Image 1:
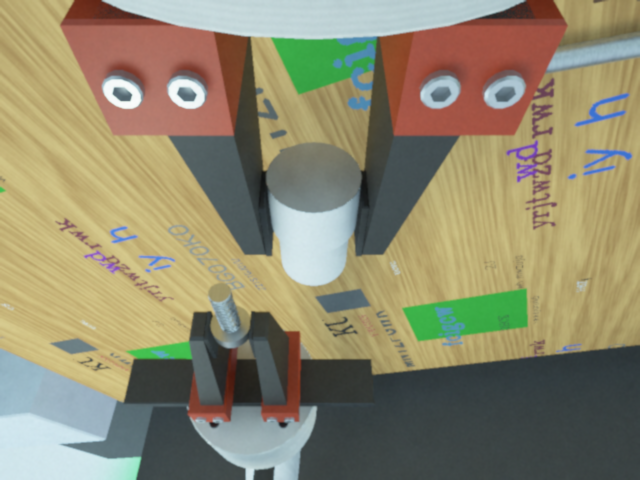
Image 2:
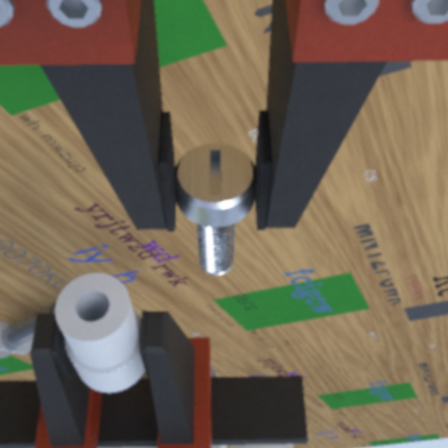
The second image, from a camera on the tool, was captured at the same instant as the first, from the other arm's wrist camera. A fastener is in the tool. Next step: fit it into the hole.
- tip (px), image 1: (219, 292)
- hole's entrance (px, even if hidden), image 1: (313, 257)
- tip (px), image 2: (216, 260)
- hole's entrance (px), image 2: (92, 306)
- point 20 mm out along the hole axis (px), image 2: (77, 268)
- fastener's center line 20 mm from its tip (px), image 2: (215, 209)
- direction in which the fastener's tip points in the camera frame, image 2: [0.00, 0.59, 0.81]
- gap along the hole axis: 22.2 mm
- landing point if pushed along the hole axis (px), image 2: (217, 303)
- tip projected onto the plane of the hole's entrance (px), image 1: (205, 256)

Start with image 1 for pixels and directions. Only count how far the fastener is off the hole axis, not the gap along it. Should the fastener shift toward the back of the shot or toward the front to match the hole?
Toward the front

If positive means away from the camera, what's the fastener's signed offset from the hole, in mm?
+7.1 mm

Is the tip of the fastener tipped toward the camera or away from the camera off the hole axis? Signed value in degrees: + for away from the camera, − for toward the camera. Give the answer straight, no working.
-1
